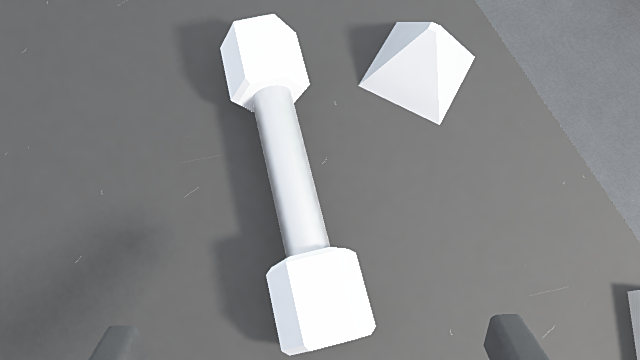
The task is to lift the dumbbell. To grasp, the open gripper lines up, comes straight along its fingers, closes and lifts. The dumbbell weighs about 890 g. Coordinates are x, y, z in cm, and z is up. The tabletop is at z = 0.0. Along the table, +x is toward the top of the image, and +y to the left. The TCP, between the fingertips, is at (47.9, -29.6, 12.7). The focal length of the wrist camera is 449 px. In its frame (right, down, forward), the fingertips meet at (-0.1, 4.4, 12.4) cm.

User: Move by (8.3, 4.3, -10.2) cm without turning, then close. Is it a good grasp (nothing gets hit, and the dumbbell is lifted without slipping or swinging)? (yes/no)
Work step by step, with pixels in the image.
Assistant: Open fingertips: (151, 181) and (324, 176)
Their height above the table: 2.5 cm
Way in: clear.
The fingers overlap it by 2.0 cm from their tips.
Width at the pads: 2.3 cm
Once gripped, the pads press on it about 5° from head-on.
Weight: about 890 g
Center of mass: (289, 172)
The pads can hold that.
Answer: yes

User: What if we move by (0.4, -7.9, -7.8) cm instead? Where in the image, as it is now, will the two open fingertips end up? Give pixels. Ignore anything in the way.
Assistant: (386, 331) and (598, 325)

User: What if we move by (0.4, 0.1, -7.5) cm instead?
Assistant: (204, 333) and (422, 326)

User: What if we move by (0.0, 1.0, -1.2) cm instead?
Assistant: (124, 342) and (441, 333)

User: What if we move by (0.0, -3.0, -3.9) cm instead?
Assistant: (265, 342) and (529, 334)
